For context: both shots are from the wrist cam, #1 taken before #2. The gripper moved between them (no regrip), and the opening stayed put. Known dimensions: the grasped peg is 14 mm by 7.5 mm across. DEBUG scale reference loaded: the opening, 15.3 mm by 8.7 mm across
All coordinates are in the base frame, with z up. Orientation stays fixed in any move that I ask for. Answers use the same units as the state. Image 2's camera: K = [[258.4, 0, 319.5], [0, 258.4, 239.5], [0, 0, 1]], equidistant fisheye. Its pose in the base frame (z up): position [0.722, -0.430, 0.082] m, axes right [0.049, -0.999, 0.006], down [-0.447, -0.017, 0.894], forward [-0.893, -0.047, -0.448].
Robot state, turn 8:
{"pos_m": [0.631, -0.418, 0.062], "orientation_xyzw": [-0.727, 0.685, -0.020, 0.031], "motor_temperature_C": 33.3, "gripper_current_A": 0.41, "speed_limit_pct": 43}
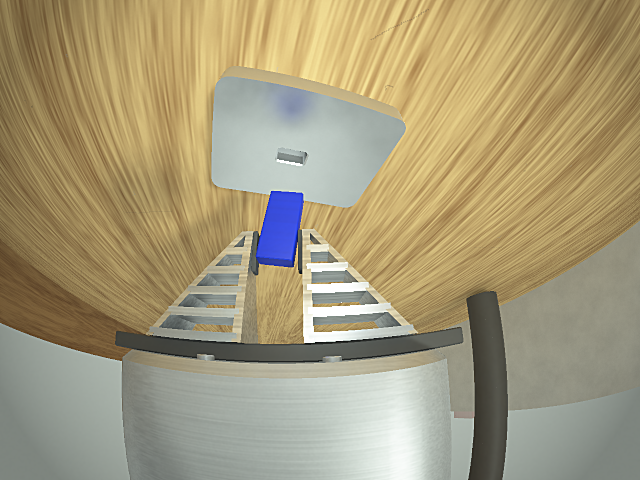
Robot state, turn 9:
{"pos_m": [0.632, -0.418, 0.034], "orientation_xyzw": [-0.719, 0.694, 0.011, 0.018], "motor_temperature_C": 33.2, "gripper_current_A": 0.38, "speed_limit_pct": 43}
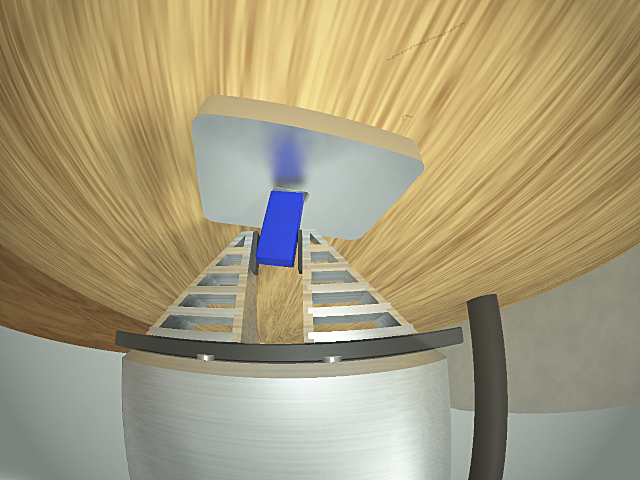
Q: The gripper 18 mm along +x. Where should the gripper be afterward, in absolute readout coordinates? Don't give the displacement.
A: [0.650, -0.418, 0.034]
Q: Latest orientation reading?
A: [-0.719, 0.694, 0.011, 0.018]
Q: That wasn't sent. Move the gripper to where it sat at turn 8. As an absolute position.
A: [0.631, -0.418, 0.062]
